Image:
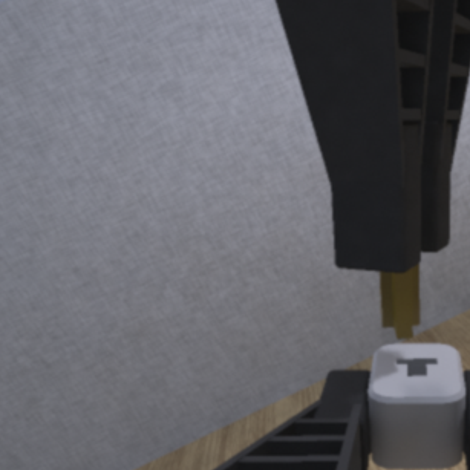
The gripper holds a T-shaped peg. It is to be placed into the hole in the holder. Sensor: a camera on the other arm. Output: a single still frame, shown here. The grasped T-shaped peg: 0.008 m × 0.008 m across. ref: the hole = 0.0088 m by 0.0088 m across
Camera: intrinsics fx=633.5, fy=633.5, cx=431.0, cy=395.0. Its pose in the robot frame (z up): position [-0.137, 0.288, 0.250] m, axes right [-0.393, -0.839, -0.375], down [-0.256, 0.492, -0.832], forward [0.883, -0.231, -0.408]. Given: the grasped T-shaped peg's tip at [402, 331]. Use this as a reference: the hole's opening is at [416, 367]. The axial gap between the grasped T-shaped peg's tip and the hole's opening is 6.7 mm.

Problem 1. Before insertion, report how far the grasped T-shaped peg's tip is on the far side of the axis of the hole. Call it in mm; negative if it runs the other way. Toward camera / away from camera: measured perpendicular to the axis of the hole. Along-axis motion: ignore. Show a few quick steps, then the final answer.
Tip at [402, 331], hole at [416, 367]
Gap along the axis ≈ 6.7 mm
Pushed straight in, it lands at [402, 360]
Its miss has a component of 6.9 px further from the camera
Scale that way ≈ 1.95 px/mm
Offset = 6.9 / 1.95 = 3.5 mm
Answer: 3.5
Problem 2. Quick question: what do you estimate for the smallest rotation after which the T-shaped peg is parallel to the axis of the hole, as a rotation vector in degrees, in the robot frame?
[2, 4, 2]
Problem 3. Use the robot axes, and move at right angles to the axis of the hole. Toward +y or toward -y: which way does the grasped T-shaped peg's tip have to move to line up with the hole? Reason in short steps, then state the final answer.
Move to the right ≈ 3.0 mm, along [-0.36, -0.85, -0.38]
Move further from the camera ≈ -3.5 mm, along [0.91, -0.40, 0.03]
y: 3.0 × -0.85 + -3.5 × -0.4 = -1.1 mm
Answer: -y
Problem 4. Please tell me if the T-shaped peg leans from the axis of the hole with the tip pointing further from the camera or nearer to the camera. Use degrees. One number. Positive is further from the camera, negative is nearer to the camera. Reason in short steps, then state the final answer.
Tip at [402, 331]
10 mm back along its center line: [401, 286]
If it were straight, that would be at [401, 285]
The difference has a component of 1.3 px nearer to the camera
At about 1.52 px/mm, that's 1.3 / 1.52 = 0.9 mm
Its rear end leans asin(0.9 / 10) = 5° that way, so its tip points further from the camera
Answer: 5
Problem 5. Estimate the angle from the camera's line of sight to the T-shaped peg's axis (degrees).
63°
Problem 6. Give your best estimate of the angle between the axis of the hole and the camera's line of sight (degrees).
65°
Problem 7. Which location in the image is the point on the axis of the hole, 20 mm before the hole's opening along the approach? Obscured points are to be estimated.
[416, 274]
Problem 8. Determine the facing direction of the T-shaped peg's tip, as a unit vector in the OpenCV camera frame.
[-0.01, 0.84, 0.54]
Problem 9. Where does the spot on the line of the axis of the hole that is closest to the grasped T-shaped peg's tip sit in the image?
[416, 337]
